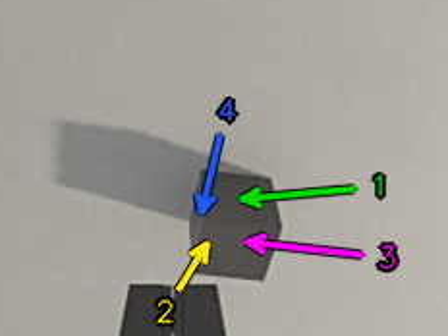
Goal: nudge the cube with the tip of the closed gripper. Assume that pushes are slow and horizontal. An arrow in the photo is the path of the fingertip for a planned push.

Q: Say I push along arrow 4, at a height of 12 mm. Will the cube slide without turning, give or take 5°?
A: No.

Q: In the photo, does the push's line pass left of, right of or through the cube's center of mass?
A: Left of it

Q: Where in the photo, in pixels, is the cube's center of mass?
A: (231, 224)

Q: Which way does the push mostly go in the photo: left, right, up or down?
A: down
